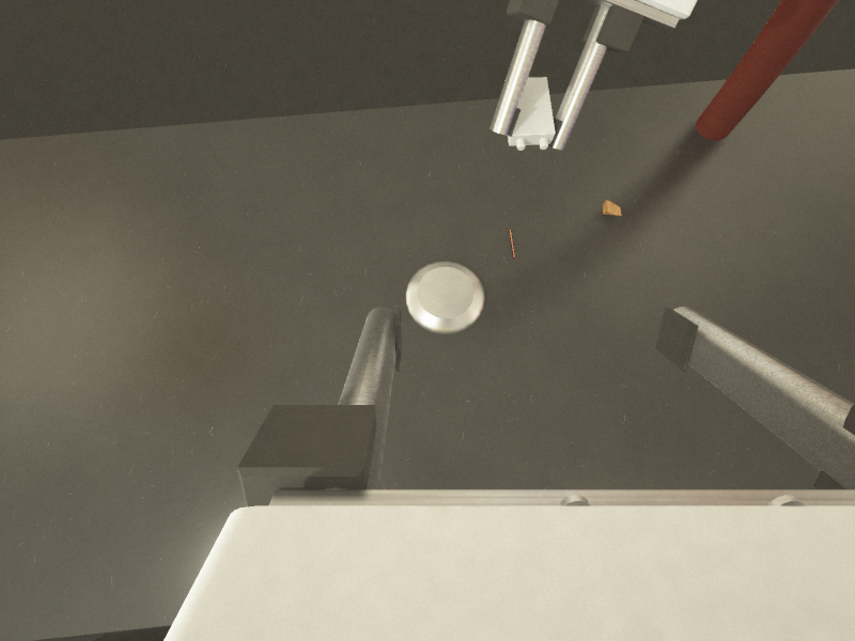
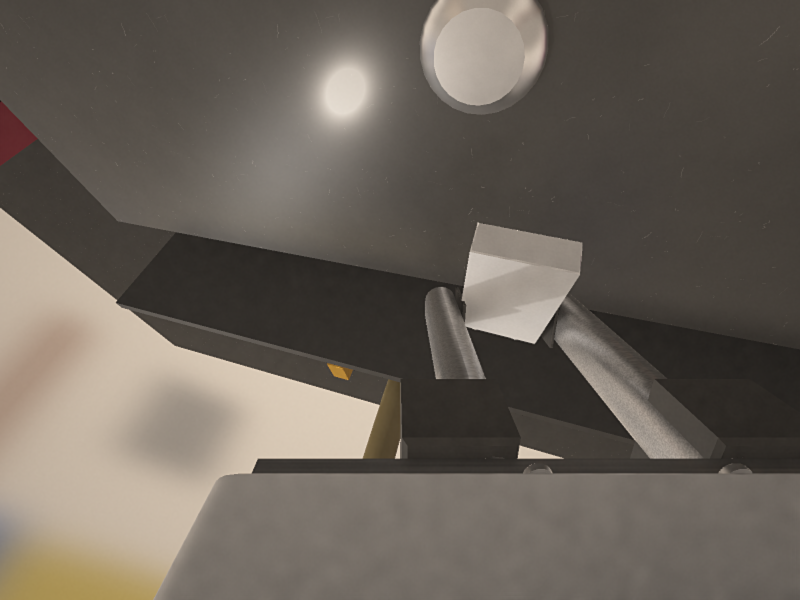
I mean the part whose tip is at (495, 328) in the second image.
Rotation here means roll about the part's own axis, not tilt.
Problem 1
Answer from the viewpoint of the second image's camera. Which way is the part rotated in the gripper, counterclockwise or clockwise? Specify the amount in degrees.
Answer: 18° clockwise
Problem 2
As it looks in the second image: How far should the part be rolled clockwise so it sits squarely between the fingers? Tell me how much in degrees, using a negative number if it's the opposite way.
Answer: -18
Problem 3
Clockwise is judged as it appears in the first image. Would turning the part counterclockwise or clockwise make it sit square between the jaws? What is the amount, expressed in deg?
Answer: 18° clockwise
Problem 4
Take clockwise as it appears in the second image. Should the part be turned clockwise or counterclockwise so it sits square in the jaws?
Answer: counterclockwise
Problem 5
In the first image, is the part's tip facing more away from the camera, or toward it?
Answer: toward
